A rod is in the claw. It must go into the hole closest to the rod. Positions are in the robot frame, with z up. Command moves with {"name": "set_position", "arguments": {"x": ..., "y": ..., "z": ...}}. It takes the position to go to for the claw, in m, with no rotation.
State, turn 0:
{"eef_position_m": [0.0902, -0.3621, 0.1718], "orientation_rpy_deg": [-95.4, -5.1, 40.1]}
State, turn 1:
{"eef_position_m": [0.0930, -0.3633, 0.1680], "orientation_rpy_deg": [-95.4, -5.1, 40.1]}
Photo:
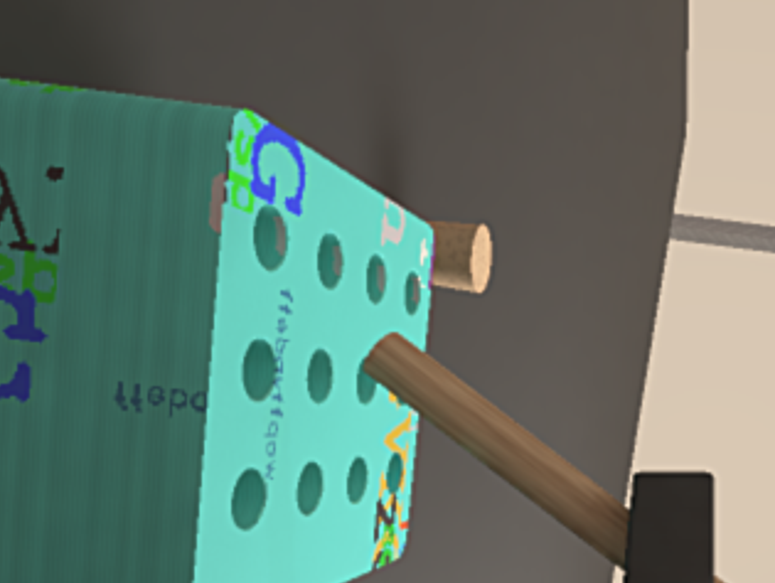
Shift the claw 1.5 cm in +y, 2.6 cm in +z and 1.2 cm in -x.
{"name": "set_position", "arguments": {"x": 0.0810, "y": -0.3483, "z": 0.1940}}
